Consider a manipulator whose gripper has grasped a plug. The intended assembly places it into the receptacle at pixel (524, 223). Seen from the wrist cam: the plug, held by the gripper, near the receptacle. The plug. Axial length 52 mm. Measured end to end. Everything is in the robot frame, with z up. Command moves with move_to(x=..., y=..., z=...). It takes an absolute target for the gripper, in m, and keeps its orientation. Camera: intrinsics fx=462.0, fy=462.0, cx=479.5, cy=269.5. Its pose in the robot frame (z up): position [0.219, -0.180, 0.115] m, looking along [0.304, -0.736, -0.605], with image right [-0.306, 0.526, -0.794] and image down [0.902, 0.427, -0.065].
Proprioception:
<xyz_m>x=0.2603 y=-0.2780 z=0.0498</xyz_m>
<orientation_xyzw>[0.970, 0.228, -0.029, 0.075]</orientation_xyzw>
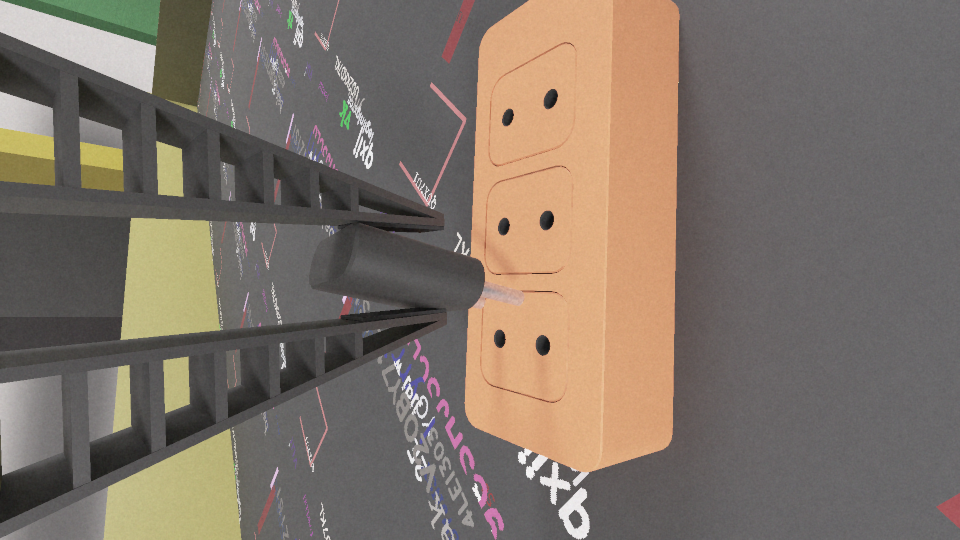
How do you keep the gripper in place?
move_to(x=0.2603, y=-0.2780, z=0.0498)

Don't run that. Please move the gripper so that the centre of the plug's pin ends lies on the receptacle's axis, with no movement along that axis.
move_to(x=0.2379, y=-0.2860, z=0.0498)
